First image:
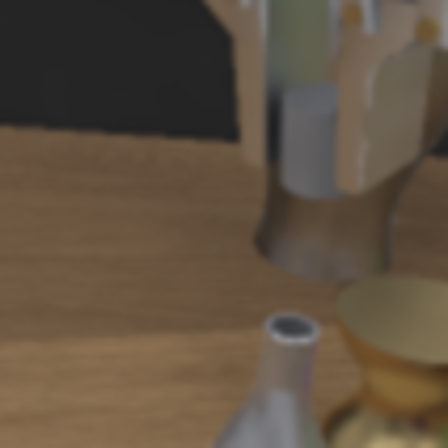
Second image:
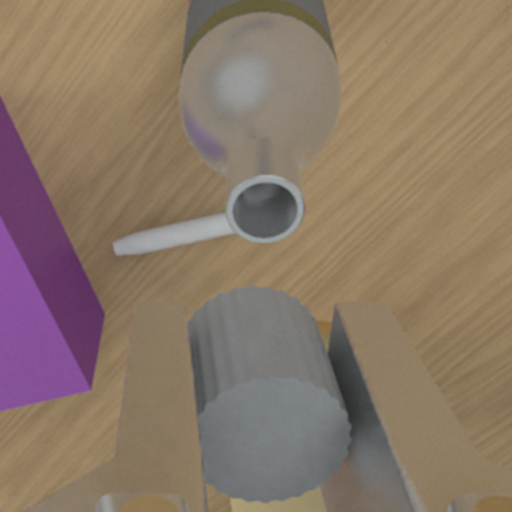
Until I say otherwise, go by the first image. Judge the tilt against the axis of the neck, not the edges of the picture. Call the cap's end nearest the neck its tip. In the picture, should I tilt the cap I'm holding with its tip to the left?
Yes
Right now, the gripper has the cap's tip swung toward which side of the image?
Right
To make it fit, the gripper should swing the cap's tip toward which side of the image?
Left
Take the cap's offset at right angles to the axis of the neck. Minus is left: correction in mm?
-1.2 mm
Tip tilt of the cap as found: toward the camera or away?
As found, the tip is tilted 2° away from the camera.
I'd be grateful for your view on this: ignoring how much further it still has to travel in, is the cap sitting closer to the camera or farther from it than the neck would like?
closer
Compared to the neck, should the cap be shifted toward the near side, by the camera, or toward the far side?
Toward the far side, 4.2 mm.
